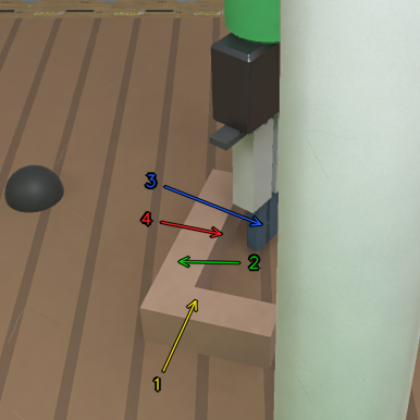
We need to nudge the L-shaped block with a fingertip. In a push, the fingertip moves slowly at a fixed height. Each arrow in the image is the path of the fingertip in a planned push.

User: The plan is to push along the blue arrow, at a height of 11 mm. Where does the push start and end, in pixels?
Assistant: From [164, 186] to [260, 224]

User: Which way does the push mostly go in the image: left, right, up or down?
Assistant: right

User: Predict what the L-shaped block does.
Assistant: It slides, and turns clockwise by about 30° (seen from above).
